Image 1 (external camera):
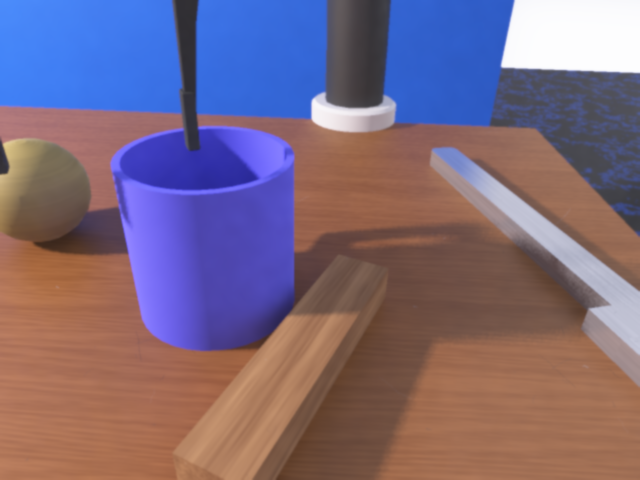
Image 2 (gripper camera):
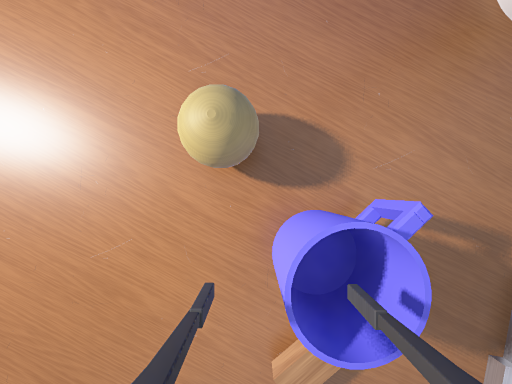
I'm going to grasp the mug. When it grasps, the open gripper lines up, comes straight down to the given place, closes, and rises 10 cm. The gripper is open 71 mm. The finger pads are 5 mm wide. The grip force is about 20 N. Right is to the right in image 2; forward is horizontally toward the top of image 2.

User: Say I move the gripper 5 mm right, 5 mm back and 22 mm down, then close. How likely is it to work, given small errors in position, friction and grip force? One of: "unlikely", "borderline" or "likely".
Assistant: likely

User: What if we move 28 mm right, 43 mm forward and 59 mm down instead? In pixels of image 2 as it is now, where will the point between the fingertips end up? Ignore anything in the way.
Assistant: (306, 204)

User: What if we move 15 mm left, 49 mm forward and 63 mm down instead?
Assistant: (253, 196)

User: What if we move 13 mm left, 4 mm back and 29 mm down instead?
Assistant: (256, 277)

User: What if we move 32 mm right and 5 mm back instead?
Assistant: (340, 300)

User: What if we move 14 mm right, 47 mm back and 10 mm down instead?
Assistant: (303, 362)

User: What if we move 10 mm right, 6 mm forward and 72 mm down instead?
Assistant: (281, 245)

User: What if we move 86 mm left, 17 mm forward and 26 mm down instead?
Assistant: (145, 247)

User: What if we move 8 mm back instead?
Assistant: (281, 305)
